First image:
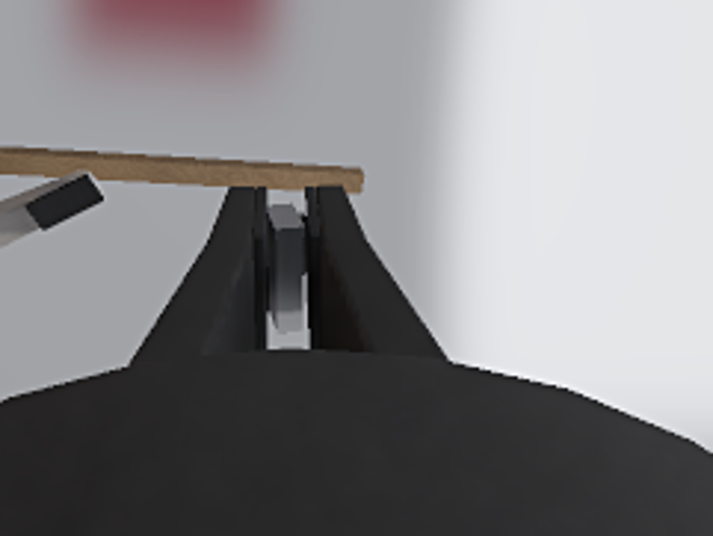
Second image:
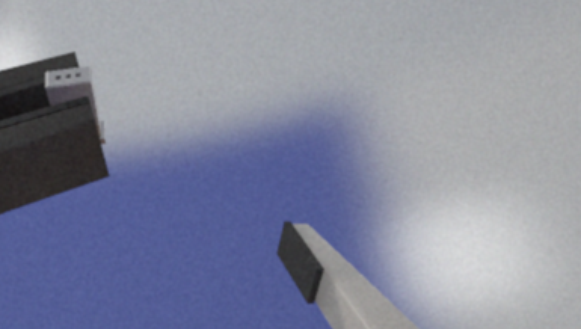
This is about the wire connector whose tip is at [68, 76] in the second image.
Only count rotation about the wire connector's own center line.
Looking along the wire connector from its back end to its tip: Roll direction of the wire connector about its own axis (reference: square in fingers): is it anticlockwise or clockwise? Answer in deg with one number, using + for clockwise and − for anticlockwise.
-10
